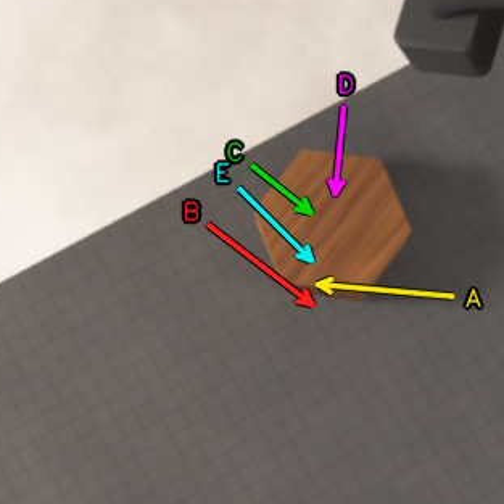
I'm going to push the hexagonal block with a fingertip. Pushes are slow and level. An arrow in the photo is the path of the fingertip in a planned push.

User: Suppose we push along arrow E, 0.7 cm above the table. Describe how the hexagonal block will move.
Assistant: It slides, and turns counterclockwise by about 35° (seen from above).
